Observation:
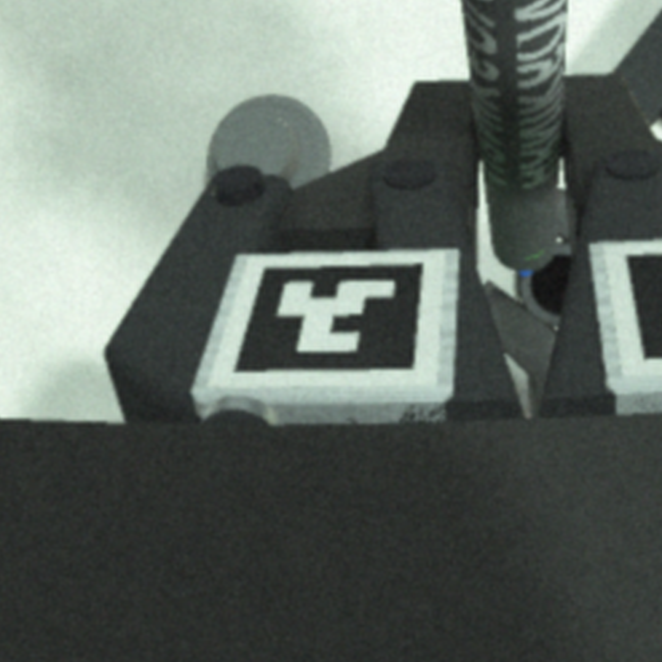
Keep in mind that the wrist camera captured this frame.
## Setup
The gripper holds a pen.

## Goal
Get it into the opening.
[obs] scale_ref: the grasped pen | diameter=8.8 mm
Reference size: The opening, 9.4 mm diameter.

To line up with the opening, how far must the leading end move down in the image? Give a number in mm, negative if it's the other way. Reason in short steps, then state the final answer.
Leading end at (525, 274), opening at (561, 284)
Gap along the axis ≈ 1.9 mm
Pushed straight in, it lands at (525, 274)
Its miss has a component of 10.4 px up in the image
Scale that way ≈ 6.69 px/mm
Offset = 10.4 / 6.69 = 1.6 mm
Final answer: 1.6

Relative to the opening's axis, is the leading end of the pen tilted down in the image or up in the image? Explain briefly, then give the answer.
Leading end at (525, 274)
50 mm back along its center line: (519, 140)
If it were straight, that would be at (523, 273)
The difference has a component of 134.8 px up in the image
At about 9.62 px/mm, that's 134.8 / 9.62 = 14.0 mm
Its back end leans asin(14.0 / 50) = 16° that way, so its leading end points down in the image
Final answer: Down

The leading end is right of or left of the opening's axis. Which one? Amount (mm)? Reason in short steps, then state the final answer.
Leading end at (525, 274), opening at (561, 284)
Gap along the axis ≈ 1.9 mm
Pushed straight in, it lands at (525, 274)
Its miss has a component of 36.0 px left
Scale that way ≈ 6.72 px/mm
Offset = 36.0 / 6.72 = 5.4 mm
Final answer: 5.4 mm left

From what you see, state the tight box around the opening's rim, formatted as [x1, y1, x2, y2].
[529, 253, 592, 315]

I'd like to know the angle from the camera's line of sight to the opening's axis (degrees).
2
